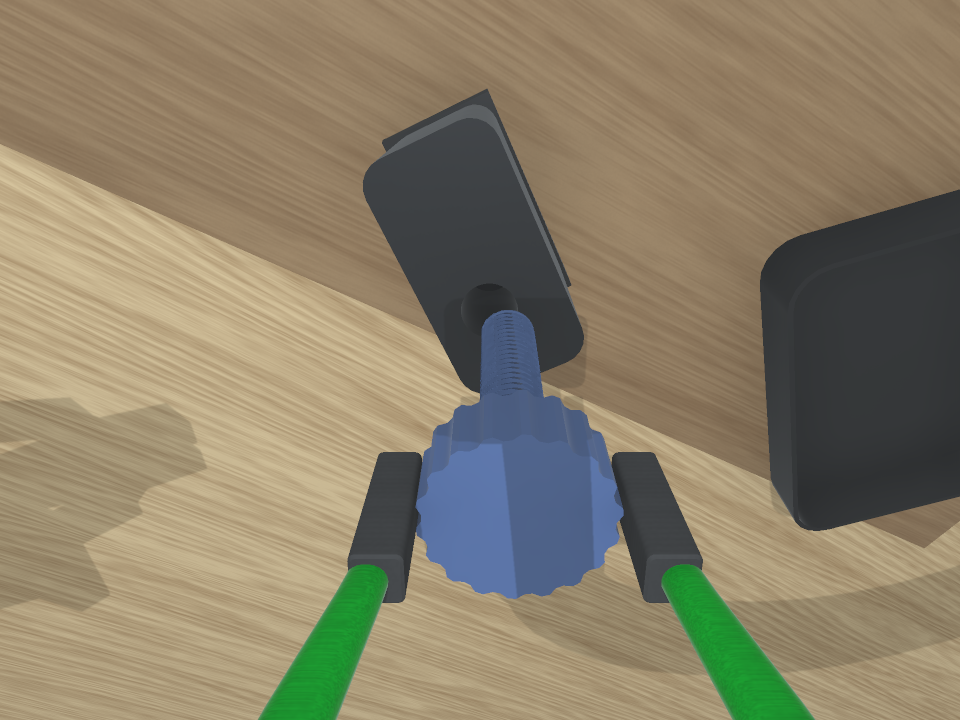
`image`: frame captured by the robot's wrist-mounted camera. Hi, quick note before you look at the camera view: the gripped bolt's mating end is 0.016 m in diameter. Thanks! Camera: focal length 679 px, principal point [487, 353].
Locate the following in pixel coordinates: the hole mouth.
[489, 310]
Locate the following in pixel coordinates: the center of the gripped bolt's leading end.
[507, 333]
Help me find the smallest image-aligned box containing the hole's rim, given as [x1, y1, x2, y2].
[460, 283, 517, 337]
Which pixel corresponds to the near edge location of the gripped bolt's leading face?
[507, 310]
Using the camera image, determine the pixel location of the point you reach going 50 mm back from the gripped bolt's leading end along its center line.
[513, 425]
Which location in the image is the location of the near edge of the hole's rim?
[488, 283]
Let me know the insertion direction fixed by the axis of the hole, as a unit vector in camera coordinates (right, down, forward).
[0.00, -0.39, 0.92]
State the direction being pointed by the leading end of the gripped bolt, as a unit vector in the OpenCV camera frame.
[0.00, -0.45, 0.90]
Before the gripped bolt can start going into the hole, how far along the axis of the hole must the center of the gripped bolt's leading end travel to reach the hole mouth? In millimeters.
9.8 mm
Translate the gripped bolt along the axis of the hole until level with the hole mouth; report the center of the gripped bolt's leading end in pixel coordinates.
[507, 321]
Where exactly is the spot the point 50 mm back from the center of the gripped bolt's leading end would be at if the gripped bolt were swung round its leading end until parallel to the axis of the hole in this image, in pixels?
[513, 413]
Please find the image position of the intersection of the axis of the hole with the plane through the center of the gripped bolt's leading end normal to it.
[489, 322]
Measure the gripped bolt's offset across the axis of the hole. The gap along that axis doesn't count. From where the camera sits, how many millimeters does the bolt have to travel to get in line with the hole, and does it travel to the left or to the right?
5.3 mm, to the left
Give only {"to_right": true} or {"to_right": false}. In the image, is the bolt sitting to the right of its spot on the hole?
{"to_right": true}
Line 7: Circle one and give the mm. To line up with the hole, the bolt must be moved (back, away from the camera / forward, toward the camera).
Forward, toward the camera, 3.8 mm
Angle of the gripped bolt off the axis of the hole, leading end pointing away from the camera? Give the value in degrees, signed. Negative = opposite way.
-4
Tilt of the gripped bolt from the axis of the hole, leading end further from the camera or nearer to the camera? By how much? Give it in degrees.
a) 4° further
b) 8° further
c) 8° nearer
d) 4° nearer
d
